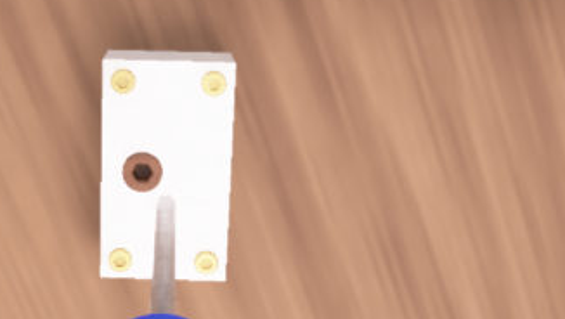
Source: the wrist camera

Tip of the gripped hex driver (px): (165, 202)
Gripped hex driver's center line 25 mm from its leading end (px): (164, 239)
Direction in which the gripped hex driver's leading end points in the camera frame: [0.04, -0.31, 0.95]
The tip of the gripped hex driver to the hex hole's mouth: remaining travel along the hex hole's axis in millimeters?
Can't tell exactly from nearly end-on: roughly 8 to 35 mm. A side view would help.
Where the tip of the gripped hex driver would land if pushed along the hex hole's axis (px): (166, 173)
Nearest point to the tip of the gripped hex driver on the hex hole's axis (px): (138, 202)
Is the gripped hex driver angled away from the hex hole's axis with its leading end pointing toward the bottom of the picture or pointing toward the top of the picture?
Up
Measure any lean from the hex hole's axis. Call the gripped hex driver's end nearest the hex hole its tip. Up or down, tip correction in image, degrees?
Down 2°
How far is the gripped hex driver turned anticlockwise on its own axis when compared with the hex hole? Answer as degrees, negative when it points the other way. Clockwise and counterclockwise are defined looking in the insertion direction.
10
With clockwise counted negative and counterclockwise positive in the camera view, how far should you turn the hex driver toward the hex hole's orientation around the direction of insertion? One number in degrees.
-10°
